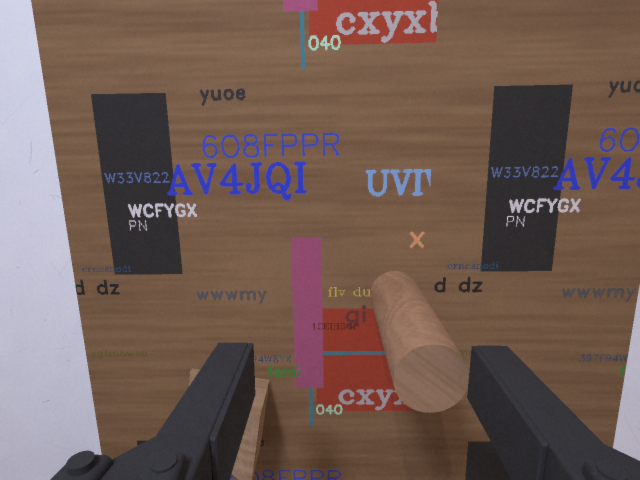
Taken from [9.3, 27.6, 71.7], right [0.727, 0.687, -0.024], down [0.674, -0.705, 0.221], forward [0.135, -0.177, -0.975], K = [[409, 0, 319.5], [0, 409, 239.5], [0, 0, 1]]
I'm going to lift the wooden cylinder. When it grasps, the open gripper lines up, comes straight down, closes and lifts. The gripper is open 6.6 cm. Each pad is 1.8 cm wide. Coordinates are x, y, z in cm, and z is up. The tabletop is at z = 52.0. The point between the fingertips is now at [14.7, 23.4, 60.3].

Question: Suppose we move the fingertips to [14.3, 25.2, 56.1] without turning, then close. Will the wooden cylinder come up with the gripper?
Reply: No.

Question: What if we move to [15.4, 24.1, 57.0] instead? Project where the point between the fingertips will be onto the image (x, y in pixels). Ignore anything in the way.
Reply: [381, 327]

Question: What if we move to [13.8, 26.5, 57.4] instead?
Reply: [398, 258]
